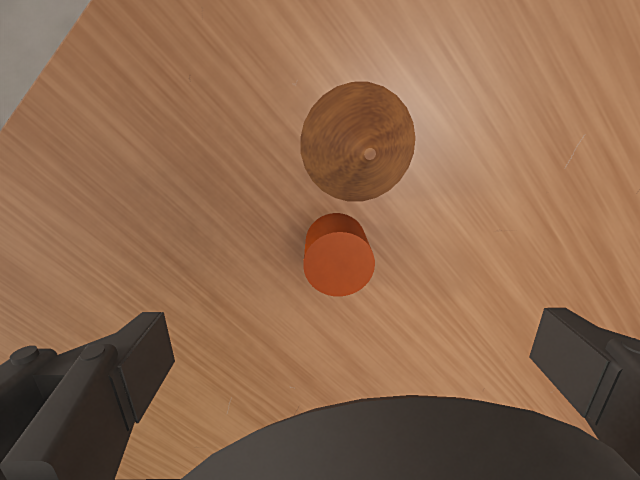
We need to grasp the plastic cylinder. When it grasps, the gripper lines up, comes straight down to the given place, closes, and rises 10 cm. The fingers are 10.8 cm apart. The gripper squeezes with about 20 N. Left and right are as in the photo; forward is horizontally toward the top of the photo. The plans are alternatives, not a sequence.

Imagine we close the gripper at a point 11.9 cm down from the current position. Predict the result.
It slips out as the fingers close.

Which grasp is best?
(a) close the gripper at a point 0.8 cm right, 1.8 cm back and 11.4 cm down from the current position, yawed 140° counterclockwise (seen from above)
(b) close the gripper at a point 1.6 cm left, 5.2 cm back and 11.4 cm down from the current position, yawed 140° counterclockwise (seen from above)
(a)

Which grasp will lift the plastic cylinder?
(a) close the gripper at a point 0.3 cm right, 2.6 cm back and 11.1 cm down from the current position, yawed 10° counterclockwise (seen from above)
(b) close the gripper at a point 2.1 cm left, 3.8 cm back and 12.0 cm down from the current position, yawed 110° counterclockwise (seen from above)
(a)

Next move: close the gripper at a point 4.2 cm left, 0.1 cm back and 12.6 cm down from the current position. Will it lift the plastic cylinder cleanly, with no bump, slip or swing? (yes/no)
no

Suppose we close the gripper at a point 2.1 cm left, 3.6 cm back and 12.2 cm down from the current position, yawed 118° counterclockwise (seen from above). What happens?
It slips out as the fingers close.

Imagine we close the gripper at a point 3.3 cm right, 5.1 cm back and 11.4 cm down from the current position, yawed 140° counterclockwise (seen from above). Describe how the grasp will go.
A finger hits the plastic cylinder on the way in.

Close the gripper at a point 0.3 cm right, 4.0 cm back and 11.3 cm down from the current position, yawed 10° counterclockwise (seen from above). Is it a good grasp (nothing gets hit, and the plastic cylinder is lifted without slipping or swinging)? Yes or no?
Yes

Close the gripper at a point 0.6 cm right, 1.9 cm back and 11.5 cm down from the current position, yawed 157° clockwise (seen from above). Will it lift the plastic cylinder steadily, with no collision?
Yes

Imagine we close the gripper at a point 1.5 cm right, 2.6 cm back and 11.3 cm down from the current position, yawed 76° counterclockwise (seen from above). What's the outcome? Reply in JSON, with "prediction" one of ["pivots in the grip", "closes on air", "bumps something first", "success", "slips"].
{"prediction": "bumps something first"}
